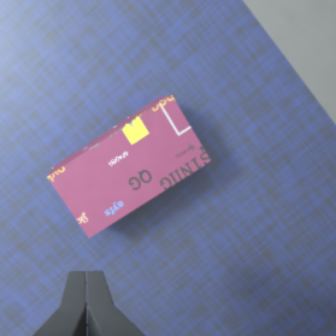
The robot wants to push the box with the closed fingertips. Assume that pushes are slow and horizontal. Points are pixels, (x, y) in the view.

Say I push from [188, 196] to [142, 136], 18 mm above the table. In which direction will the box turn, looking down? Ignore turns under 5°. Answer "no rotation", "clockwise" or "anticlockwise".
anticlockwise

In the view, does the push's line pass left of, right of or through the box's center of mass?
Right of it

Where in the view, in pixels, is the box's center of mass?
[125, 164]

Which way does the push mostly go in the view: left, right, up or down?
up
